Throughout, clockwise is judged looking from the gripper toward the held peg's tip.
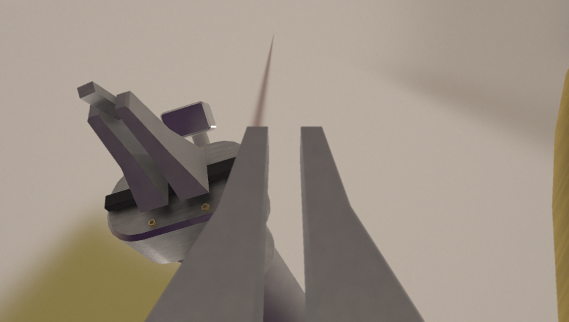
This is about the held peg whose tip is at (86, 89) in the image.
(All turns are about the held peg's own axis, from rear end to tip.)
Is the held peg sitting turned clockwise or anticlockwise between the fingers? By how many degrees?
Clockwise, 6°
